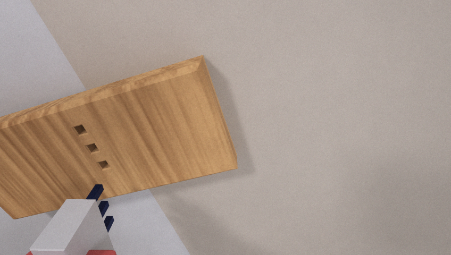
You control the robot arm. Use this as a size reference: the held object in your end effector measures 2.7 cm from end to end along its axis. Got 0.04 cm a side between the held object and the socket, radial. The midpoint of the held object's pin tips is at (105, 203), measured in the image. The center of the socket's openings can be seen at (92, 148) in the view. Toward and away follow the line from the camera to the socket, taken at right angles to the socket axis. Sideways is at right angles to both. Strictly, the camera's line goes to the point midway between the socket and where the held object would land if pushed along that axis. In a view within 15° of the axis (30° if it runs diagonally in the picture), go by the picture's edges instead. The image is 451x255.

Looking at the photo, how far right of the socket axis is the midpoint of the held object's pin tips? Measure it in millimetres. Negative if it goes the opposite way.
14.3

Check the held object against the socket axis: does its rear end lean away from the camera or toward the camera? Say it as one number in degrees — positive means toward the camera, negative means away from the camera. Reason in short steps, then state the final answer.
If it were straight, the held object would be seen about 52° from end-on
It's seen about 52° from end-on
Its rear end leans 52 - 52 = 0°
Final answer: 0

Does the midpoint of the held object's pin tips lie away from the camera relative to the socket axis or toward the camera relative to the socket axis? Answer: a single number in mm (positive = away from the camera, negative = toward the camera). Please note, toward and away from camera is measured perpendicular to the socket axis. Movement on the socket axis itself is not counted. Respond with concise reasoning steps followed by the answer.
Leading end at (105, 203), socket at (92, 148)
Gap along the axis ≈ 9.2 mm
Pushed straight in, it lands at (115, 185)
Its miss has a component of 22.4 px away from the camera
Scale that way ≈ 1.97 px/mm
Offset = 22.4 / 1.97 = 11.4 mm
Final answer: 11.4

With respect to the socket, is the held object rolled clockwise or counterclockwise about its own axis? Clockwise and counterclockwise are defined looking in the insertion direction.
clockwise

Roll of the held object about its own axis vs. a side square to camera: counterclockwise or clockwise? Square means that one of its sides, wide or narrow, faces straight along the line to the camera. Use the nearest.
counterclockwise

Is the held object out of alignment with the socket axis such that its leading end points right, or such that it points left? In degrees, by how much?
0 deg

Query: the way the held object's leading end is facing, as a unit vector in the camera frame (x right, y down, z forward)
[0.02, -0.50, 0.86]

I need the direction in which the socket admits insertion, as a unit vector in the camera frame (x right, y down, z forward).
[0.01, -0.50, 0.87]

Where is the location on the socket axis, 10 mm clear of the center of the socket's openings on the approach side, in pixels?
(78, 166)

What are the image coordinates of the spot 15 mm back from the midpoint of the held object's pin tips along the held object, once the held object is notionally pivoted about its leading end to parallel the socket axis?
(85, 239)

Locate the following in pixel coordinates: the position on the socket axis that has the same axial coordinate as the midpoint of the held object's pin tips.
(79, 164)
